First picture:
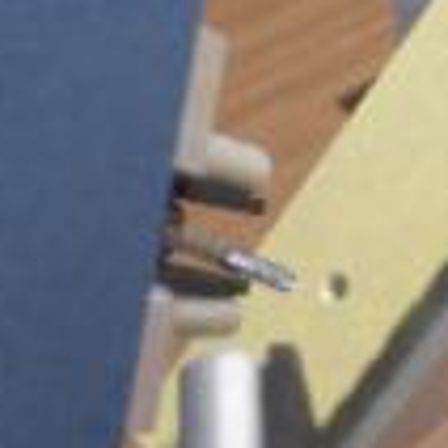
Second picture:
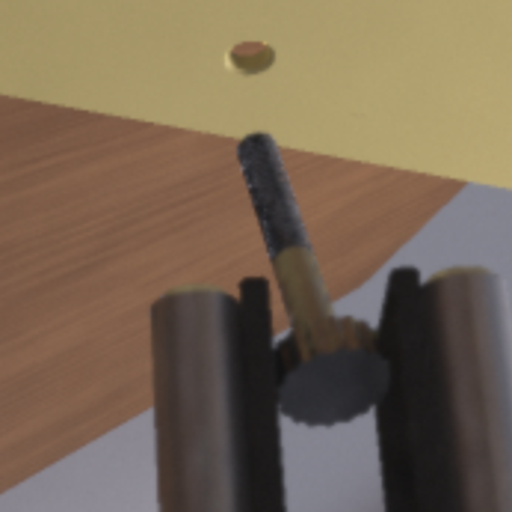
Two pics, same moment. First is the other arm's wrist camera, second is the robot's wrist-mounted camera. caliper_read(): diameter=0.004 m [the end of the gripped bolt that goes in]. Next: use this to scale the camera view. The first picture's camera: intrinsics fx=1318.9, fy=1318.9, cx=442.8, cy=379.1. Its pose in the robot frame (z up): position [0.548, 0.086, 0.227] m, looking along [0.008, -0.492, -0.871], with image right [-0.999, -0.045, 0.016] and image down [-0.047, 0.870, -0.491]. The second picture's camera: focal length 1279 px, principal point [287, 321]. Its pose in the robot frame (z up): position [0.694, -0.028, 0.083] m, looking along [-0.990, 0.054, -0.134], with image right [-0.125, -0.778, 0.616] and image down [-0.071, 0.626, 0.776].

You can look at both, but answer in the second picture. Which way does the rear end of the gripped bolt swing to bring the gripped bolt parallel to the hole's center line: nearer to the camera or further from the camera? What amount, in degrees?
further, 13.4°
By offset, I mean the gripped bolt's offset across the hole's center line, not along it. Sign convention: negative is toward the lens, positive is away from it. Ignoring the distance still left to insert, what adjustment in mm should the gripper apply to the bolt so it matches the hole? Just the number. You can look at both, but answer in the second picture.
2.0
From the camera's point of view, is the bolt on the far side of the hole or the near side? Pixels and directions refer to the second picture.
The near side
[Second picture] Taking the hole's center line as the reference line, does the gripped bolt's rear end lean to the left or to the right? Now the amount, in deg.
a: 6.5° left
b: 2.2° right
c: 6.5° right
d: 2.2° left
c
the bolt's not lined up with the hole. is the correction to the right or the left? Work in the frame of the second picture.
to the right
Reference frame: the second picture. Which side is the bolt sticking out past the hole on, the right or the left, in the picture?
left
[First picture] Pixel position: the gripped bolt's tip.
[287, 281]
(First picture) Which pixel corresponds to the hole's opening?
[335, 287]
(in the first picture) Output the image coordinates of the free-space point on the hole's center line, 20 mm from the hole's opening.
[274, 271]
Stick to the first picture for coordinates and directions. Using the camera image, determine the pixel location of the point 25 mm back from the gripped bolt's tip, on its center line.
[172, 235]
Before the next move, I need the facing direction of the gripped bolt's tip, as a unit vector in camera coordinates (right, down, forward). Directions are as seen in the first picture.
[0.57, 0.20, 0.80]
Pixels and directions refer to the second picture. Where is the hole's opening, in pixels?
[250, 58]
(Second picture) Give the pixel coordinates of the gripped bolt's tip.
[256, 147]
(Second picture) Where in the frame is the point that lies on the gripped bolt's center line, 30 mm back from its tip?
[333, 384]
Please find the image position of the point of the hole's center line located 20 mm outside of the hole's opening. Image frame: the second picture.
[275, 224]
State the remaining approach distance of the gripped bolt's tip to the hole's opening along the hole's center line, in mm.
12.3 mm
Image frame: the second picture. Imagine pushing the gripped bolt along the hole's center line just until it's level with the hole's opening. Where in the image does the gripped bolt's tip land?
[241, 46]
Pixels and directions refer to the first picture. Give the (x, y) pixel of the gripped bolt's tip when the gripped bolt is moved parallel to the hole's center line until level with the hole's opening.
[324, 290]
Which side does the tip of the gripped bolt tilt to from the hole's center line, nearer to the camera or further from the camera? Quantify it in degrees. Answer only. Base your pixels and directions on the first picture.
nearer, 14.0°
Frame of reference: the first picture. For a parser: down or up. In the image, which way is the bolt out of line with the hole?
down
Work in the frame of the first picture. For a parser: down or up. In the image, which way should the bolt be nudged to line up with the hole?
up
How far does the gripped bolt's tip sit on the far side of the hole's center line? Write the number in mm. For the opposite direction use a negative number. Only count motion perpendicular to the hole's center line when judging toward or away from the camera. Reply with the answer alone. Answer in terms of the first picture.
1.9
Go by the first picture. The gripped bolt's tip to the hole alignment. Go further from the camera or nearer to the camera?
nearer
